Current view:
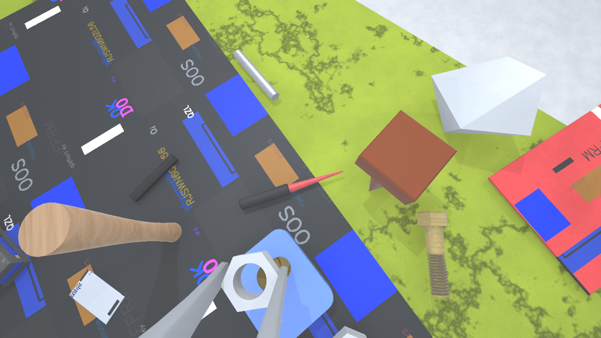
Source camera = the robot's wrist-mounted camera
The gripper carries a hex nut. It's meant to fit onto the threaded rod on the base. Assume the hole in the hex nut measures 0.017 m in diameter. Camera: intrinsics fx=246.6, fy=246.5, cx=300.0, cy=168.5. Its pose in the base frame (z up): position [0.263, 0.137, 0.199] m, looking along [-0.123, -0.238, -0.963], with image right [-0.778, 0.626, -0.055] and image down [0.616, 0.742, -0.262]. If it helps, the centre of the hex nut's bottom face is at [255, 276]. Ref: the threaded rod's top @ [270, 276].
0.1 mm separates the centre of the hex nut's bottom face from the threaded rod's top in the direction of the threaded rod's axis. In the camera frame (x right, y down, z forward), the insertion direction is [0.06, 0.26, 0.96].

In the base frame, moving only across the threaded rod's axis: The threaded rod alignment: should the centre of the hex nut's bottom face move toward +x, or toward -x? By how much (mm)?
-x, 6.2 mm
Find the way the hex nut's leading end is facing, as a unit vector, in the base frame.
[0.00, 0.00, -1.00]
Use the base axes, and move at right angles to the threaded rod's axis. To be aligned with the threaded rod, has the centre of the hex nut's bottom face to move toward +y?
Yes
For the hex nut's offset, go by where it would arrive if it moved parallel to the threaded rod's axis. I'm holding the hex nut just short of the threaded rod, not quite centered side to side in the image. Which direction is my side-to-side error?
Leftward.
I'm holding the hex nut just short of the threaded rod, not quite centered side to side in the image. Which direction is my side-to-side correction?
Rightward.
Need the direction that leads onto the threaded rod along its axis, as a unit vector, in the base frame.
[0.00, 0.00, -1.00]
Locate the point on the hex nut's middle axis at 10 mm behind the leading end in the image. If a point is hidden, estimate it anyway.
[251, 280]
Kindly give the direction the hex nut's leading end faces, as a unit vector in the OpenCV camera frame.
[0.06, 0.26, 0.96]
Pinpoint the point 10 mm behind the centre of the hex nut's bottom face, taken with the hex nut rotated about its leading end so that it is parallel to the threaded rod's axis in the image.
[251, 280]
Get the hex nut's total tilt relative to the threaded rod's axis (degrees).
0°
